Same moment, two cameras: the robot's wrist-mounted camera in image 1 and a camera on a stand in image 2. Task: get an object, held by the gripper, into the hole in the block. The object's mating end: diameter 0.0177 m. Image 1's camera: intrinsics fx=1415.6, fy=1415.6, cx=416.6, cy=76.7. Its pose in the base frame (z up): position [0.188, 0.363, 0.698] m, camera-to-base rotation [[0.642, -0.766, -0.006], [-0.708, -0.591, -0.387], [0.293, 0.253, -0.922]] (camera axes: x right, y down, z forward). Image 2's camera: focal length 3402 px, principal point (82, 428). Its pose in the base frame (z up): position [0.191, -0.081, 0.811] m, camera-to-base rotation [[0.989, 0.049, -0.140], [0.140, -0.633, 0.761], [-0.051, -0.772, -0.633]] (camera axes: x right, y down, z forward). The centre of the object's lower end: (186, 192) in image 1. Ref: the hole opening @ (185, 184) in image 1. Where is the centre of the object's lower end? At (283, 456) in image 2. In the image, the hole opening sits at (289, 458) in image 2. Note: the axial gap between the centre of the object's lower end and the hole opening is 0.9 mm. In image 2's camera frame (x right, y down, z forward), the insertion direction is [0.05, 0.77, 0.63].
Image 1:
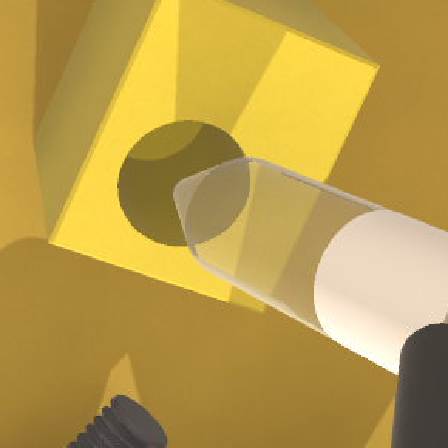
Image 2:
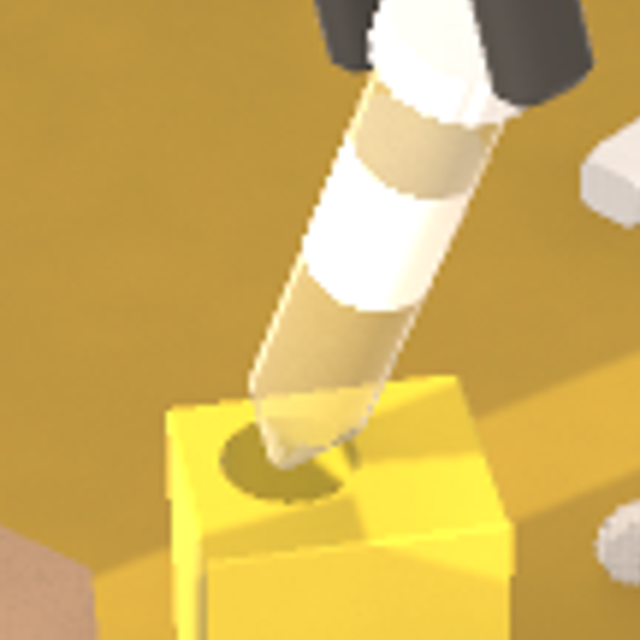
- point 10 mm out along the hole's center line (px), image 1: (194, 206)
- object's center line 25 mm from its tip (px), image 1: (274, 233)
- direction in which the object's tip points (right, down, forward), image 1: [-0.61, -0.16, 0.77]
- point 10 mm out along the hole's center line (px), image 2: (288, 405)
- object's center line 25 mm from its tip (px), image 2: (326, 357)
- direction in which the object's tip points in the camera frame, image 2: [-0.19, 0.56, 0.80]
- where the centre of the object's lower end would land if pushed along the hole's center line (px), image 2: (283, 461)
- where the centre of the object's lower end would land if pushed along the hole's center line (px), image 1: (185, 190)
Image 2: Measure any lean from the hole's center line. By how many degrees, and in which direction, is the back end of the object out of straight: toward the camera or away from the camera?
15.4°, toward the camera
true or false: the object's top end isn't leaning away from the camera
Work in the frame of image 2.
true
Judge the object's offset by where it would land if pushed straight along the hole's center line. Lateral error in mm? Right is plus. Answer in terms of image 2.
-0.8 mm
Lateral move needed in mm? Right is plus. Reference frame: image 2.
0.8 mm
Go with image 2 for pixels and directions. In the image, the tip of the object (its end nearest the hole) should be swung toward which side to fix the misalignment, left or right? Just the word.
right
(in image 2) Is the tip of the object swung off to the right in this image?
No.
